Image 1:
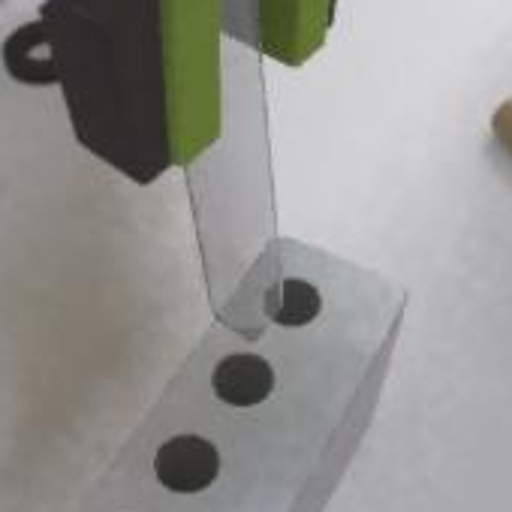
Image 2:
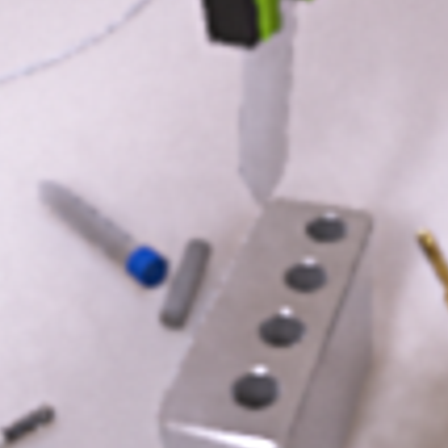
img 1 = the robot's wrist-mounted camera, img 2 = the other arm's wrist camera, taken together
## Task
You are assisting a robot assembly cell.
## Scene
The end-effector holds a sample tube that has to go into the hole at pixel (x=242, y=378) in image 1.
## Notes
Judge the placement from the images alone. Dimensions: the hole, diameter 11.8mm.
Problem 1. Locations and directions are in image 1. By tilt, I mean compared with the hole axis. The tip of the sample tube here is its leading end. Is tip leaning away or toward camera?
toward

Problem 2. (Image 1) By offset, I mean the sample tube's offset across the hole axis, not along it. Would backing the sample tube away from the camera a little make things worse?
No

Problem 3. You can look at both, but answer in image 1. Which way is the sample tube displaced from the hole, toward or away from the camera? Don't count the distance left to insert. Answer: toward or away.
toward

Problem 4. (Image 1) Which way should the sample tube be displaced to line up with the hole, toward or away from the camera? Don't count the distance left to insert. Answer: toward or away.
away

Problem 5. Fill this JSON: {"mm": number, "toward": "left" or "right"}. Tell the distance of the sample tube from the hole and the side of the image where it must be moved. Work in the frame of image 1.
{"mm": 1, "toward": "left"}

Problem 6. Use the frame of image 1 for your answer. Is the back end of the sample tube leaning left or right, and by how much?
Left, 4.7°
